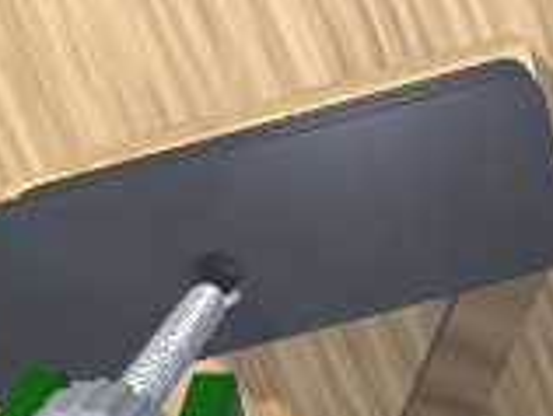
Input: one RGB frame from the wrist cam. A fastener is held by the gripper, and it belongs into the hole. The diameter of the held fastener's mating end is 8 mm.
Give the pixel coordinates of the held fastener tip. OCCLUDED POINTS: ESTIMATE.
(206, 302)
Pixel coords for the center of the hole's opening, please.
(215, 280)
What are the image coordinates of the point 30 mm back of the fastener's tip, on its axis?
(148, 382)
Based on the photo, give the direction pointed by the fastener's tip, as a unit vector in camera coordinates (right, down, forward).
[0.02, -0.17, 0.99]
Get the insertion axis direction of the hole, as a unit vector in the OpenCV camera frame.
[0.02, -0.13, 0.99]
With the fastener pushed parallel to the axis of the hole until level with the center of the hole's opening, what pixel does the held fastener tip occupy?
(216, 290)
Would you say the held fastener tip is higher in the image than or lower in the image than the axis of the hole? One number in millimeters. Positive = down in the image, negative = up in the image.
2.2
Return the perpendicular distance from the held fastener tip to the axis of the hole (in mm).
2.2 mm
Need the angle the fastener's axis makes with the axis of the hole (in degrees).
2 degrees
